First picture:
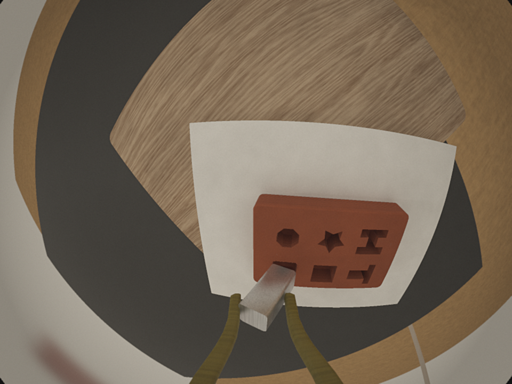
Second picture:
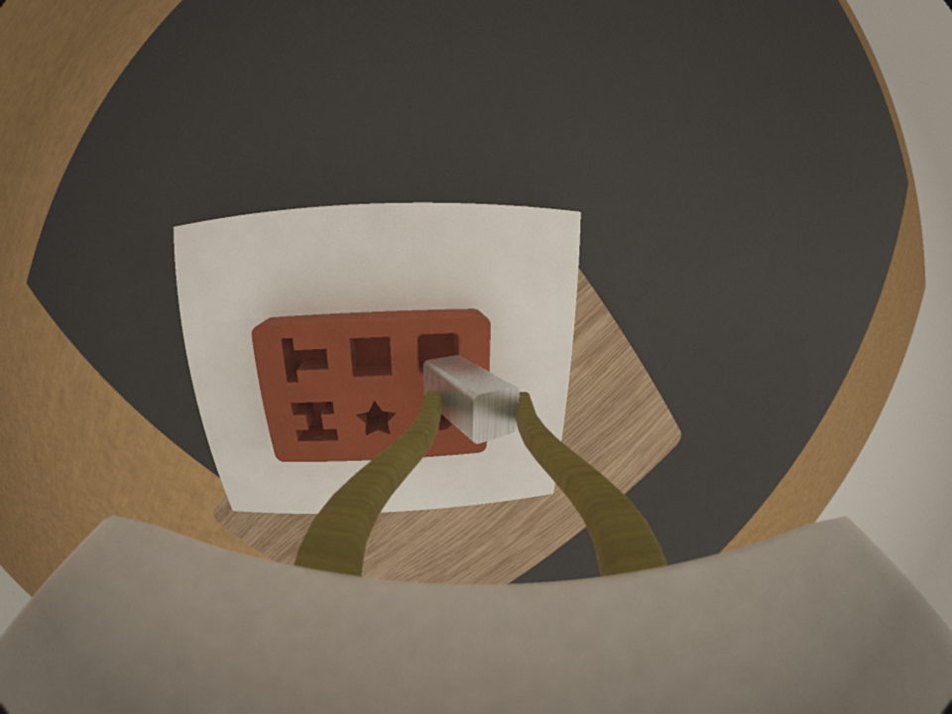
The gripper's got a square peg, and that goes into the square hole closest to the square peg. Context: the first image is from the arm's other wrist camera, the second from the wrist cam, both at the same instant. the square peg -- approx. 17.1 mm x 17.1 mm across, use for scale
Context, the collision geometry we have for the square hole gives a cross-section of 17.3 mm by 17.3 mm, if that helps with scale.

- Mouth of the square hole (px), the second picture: (438, 354)
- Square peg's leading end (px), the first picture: (282, 276)
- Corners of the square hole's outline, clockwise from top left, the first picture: (272, 261), (297, 263), (294, 280), (271, 278)

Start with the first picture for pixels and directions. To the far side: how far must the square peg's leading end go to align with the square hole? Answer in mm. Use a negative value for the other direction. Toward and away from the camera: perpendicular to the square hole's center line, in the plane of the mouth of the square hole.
+6.4

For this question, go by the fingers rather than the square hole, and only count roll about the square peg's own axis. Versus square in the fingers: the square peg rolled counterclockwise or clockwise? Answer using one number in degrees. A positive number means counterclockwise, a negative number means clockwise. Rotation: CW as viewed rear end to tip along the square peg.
0.0
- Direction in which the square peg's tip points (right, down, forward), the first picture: [0.51, -0.30, 0.80]
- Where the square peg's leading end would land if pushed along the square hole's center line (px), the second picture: (440, 368)

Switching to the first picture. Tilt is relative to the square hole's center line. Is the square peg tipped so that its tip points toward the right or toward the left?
Its tip points toward the right.

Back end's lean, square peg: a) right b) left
b
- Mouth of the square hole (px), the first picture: (284, 271)
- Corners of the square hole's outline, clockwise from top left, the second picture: (417, 335), (459, 333), (458, 372), (418, 374)
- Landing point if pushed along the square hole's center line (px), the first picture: (284, 265)
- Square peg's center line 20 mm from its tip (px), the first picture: (268, 297)
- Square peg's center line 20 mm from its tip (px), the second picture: (468, 395)
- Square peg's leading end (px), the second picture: (443, 378)
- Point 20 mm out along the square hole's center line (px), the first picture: (281, 292)
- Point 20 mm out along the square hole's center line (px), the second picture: (444, 370)

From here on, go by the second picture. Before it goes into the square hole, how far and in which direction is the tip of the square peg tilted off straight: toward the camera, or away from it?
5.9° toward the camera
